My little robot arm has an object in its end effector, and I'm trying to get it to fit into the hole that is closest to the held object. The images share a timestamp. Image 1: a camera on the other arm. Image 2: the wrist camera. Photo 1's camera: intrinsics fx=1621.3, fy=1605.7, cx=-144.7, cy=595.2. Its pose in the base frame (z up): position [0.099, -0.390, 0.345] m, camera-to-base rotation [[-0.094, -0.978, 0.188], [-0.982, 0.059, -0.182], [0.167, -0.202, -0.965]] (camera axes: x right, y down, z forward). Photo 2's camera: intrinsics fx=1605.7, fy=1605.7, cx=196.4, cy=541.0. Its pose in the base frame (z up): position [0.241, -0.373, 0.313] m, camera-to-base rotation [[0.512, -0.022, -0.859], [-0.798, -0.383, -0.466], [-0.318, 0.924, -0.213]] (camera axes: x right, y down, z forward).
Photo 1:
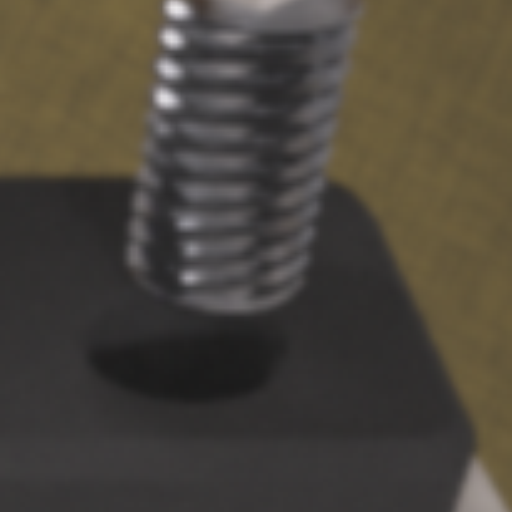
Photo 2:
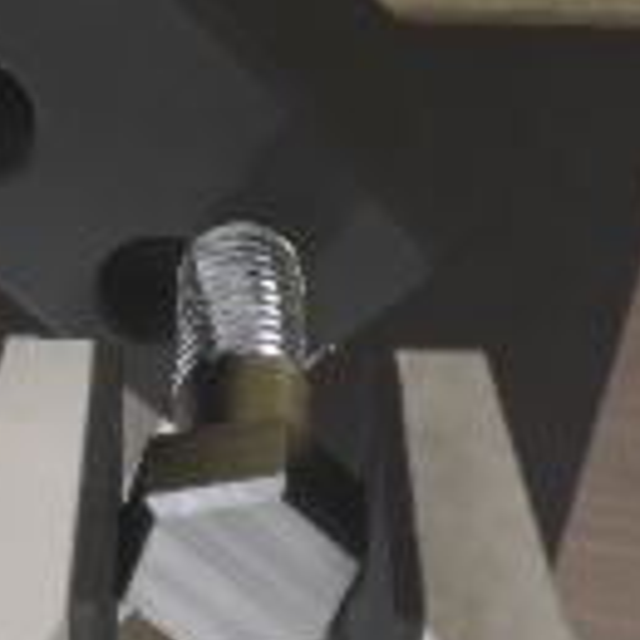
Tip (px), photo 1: [213, 272]
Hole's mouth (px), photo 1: [179, 340]
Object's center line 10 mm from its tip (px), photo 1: [242, 107]
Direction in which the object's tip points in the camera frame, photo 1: [0.00, 0.73, 0.68]
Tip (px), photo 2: [240, 271]
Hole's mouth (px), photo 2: [160, 291]
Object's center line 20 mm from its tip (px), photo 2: [240, 432]
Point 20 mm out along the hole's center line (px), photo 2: [150, 452]
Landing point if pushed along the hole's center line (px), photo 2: [240, 268]
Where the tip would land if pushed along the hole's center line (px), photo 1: [212, 277]
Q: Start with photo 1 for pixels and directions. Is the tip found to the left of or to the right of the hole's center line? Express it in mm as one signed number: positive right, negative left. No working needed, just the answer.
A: 1.2
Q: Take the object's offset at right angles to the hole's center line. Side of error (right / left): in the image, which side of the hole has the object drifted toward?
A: Right
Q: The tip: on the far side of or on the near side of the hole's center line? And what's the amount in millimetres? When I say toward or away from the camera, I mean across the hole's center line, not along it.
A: 6.9 mm to the far side
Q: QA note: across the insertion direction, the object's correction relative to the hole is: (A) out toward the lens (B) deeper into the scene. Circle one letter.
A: A
